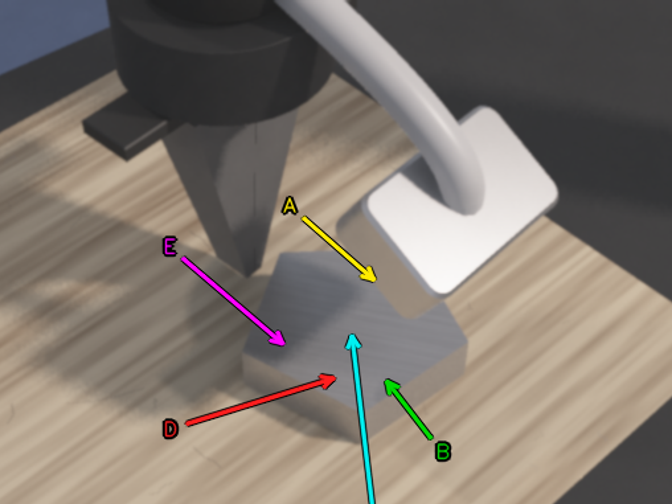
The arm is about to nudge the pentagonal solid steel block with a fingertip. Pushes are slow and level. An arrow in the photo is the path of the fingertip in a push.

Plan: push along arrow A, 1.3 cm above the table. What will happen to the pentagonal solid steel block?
It slides, and turns clockwise by about 20° (seen from above).
